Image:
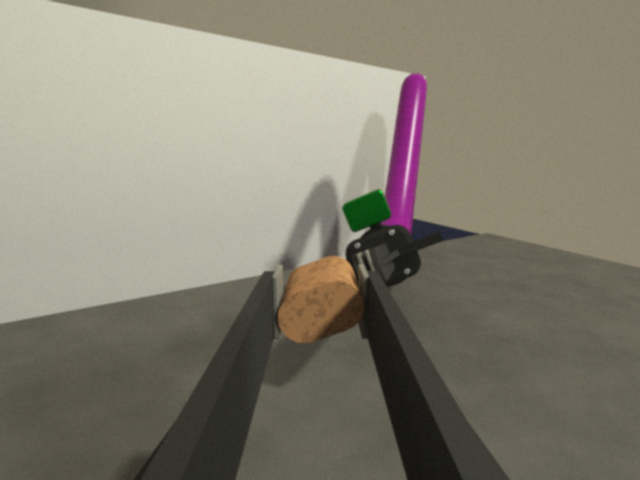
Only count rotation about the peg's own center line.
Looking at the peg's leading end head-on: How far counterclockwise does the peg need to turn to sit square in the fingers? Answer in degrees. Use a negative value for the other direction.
20
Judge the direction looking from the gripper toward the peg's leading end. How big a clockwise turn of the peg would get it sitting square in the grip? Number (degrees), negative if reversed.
20
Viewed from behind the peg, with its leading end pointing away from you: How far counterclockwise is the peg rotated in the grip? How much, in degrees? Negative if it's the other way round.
20
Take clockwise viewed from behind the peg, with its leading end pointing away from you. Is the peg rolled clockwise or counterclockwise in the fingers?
counterclockwise
